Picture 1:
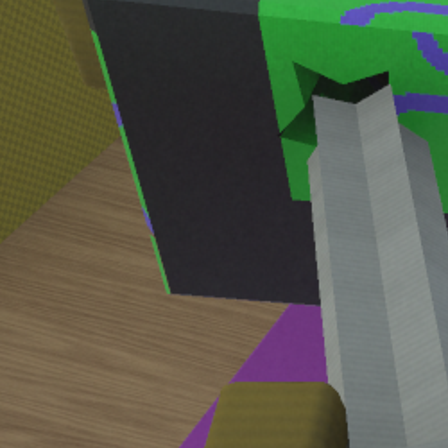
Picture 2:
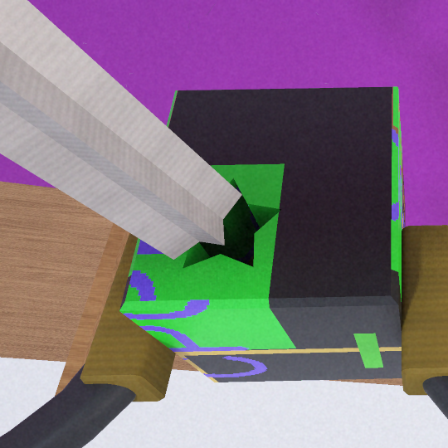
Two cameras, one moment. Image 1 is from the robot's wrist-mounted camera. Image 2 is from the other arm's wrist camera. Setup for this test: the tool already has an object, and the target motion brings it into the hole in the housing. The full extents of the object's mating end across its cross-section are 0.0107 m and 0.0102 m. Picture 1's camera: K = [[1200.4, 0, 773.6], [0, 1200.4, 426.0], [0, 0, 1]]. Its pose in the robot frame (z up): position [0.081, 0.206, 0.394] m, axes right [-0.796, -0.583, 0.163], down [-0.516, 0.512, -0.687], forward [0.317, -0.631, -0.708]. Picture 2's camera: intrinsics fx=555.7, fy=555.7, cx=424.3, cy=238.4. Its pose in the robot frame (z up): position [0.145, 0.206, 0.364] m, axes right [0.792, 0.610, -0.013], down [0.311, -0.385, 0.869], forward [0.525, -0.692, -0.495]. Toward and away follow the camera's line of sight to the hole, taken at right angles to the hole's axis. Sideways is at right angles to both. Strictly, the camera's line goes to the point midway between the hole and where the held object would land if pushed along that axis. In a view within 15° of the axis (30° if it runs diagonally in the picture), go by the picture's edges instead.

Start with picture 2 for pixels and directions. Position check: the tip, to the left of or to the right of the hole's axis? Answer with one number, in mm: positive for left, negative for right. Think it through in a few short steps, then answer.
Tip at (204, 221), hole at (225, 225)
Gap along the axis ≈ 1.9 mm
Pushed straight in, it lands at (210, 229)
Its miss has a component of 14.7 px left
Scale that way ≈ 8.59 px/mm
Offset = 14.7 / 8.59 = 1.7 mm
Answer: +1.7
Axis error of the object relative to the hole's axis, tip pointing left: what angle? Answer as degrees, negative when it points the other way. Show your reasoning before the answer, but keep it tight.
Tip at (204, 221)
20 mm back along its center line: (63, 115)
If it were straight, that would be at (124, 105)
The difference has a component of 58.0 px left
At about 12.28 px/mm, that's 58.0 / 12.28 = 4.7 mm
Its rear end leans asin(4.7 / 20) = 14° that way, so its tip points right
Answer: -14
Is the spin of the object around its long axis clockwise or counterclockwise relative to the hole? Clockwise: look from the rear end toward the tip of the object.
Counterclockwise
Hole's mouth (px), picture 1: (348, 122)
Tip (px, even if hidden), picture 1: (363, 131)
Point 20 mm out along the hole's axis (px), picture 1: (292, 254)
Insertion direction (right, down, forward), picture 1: [-0.03, -0.71, 0.71]
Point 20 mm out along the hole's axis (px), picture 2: (155, 115)
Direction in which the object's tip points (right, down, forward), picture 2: [0.28, 0.44, 0.85]
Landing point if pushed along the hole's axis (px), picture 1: (367, 120)
